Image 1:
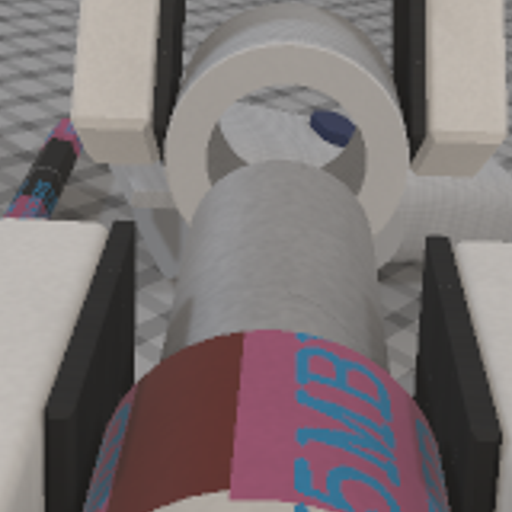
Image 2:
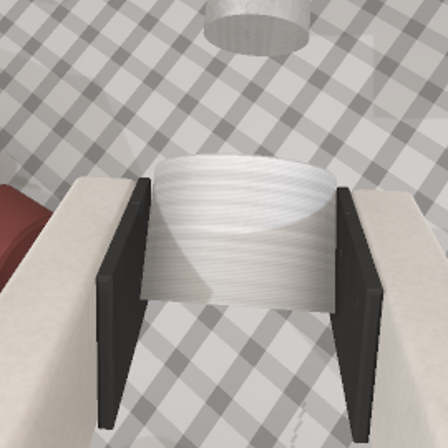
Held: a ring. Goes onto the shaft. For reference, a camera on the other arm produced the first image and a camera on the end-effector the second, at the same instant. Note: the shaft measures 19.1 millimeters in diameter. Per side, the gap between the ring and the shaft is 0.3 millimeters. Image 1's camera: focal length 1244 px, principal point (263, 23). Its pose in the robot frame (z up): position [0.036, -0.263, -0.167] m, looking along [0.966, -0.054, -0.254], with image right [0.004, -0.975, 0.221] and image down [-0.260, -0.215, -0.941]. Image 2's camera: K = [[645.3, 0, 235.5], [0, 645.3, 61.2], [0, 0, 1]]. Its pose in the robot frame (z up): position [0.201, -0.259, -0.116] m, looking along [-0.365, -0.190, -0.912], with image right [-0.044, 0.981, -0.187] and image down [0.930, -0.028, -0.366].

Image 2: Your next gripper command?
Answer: It's lined up and straight, so push it straight on.
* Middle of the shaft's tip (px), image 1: (280, 247)
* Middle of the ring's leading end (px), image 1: (286, 161)
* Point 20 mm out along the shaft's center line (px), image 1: (283, 175)
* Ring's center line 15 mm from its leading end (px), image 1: (287, 121)
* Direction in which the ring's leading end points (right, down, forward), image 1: [-0.03, 0.25, -0.97]
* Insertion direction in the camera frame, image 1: [-0.03, 0.25, -0.97]
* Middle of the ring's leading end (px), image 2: (245, 173)
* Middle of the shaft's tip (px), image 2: (256, 36)
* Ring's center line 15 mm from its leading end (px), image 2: (239, 268)
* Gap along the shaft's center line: 24.9 mm
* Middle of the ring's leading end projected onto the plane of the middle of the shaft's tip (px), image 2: (254, 36)
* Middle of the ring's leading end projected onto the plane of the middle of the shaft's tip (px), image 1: (282, 247)
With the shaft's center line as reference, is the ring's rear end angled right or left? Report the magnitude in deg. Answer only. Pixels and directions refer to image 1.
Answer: 0.3° left
